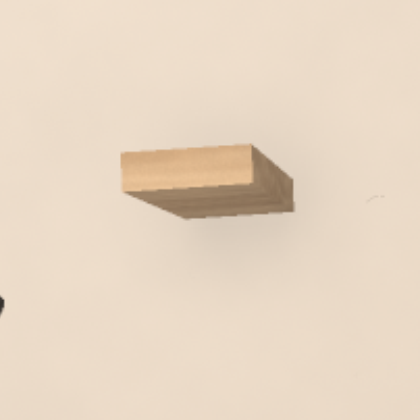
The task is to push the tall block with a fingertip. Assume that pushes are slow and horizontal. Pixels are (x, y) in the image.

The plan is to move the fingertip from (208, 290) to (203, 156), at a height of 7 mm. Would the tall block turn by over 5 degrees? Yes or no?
Yes
